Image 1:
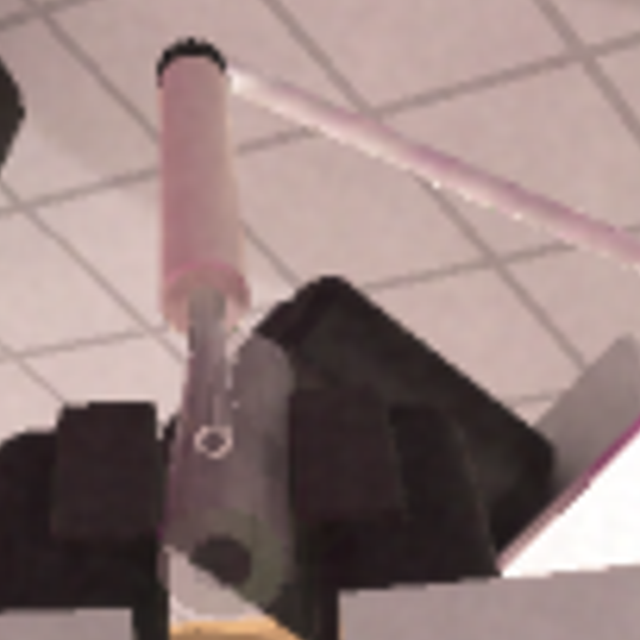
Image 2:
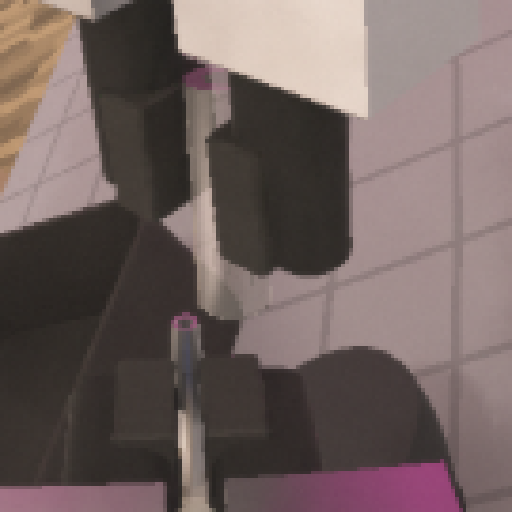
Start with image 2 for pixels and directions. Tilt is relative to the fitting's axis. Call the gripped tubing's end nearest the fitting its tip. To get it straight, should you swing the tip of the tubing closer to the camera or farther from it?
farther
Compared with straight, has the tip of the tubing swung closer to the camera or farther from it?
closer
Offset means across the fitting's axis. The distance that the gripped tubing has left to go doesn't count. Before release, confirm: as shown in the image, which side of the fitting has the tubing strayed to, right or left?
Right
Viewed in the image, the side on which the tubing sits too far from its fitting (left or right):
Right
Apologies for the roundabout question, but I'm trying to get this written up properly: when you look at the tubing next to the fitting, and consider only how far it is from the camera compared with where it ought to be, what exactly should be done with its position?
Move it closer to the camera
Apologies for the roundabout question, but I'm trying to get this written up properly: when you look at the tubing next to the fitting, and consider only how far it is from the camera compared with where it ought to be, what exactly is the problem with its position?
It's too far from the camera
